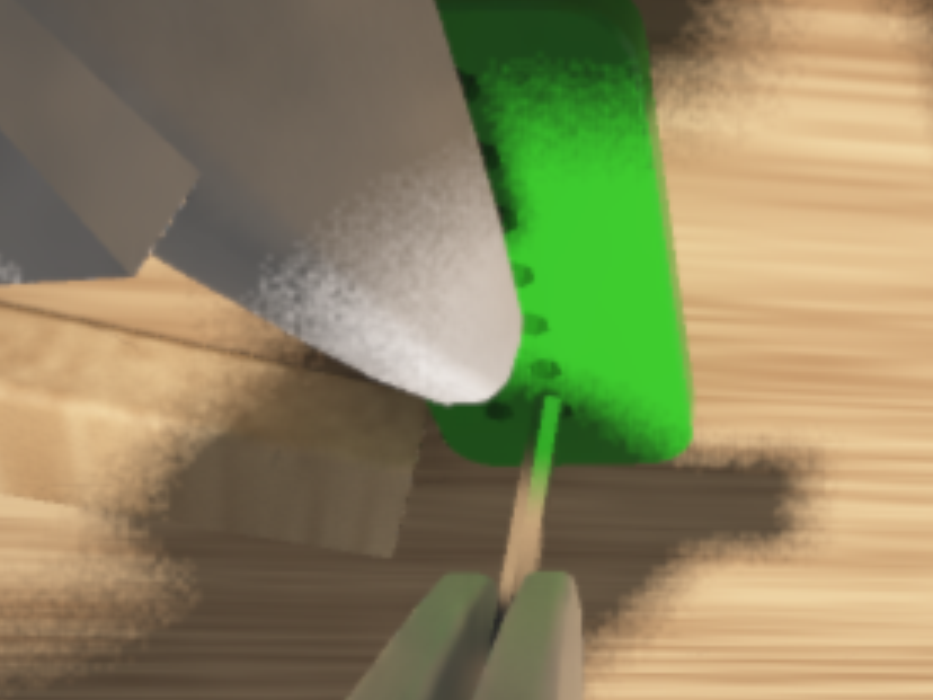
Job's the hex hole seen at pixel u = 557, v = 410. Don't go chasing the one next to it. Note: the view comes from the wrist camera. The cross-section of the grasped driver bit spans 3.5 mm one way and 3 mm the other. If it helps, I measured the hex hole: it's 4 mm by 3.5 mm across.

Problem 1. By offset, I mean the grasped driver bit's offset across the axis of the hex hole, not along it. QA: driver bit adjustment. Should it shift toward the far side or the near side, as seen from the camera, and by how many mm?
Far side, 3.3 mm
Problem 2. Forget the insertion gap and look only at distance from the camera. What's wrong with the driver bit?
Too close to the camera.
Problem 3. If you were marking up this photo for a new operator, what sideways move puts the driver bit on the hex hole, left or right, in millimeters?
Right, 1.1 mm
